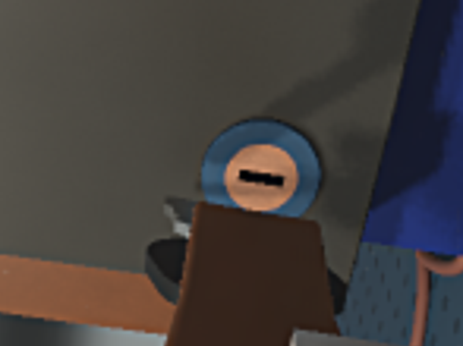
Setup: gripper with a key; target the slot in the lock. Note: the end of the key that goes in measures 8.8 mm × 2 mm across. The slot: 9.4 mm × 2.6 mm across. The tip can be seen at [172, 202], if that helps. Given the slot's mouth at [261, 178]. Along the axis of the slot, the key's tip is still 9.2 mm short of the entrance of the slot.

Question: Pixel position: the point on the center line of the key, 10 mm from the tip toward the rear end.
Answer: [185, 215]
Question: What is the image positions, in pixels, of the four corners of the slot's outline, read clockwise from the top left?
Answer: [239, 168], [285, 175], [282, 187], [237, 180]
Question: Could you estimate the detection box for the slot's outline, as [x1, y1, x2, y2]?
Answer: [237, 168, 285, 187]
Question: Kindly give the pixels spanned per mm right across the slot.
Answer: 4.9
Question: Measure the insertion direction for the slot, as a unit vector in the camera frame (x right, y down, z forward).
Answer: [-0.04, -0.45, 0.89]
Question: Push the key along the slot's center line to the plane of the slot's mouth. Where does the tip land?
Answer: [173, 183]
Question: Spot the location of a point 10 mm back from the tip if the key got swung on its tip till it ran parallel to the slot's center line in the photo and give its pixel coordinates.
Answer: [170, 224]
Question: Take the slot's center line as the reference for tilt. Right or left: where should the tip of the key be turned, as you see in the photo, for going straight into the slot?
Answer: right
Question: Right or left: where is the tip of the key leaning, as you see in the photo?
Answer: left
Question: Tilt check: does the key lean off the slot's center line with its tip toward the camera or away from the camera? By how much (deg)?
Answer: Away, 8°
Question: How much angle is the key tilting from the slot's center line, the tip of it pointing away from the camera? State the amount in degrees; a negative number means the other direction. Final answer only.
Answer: +8
